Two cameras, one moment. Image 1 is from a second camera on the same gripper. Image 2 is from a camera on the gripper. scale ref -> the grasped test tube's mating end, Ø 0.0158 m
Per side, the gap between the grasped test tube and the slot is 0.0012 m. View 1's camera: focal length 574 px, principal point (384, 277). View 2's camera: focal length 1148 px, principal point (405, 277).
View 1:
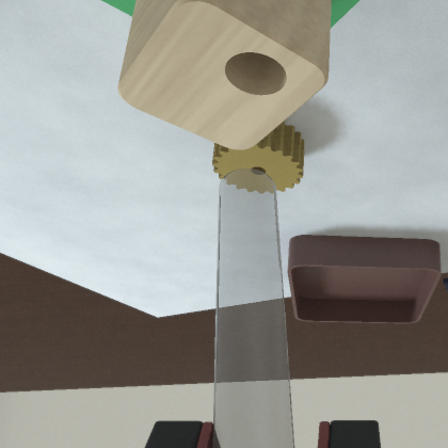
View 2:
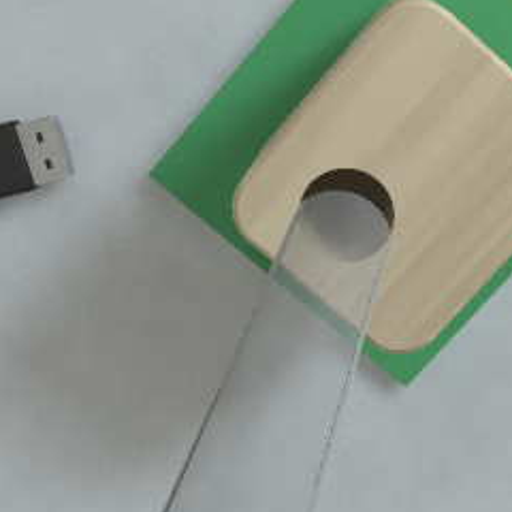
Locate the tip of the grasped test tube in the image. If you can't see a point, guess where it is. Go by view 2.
(342, 232)
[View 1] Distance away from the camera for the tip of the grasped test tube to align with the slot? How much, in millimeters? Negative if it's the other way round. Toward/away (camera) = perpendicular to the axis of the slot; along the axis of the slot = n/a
-5.0
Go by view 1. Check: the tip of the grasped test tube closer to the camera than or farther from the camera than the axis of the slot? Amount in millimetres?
Farther, 5.0 mm
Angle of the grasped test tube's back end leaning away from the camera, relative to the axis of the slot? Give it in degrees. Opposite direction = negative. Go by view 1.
-19
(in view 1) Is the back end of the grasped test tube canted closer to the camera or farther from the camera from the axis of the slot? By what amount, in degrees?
Closer, 19°
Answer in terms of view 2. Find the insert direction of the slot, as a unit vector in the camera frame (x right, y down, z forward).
[-0.02, -0.26, 0.97]
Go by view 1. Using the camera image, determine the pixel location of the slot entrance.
(256, 74)
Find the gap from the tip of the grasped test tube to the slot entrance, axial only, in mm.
36.1 mm
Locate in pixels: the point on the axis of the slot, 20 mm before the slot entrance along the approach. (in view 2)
(342, 240)
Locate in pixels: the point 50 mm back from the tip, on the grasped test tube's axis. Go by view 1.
(251, 332)
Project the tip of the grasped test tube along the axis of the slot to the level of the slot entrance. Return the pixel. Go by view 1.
(257, 86)
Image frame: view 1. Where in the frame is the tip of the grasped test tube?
(247, 188)
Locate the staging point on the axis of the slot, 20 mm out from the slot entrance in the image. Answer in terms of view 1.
(250, 130)
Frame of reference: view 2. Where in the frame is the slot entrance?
(346, 215)
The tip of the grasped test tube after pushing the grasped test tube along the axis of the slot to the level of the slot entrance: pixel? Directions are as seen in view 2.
(348, 189)
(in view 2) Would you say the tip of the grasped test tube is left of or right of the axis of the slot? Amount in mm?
Right, 0.5 mm
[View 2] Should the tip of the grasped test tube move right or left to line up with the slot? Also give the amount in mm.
Left, 0.5 mm
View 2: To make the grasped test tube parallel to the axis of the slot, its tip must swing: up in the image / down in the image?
Down
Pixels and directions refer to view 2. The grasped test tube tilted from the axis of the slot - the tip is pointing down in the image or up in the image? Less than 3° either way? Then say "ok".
Up
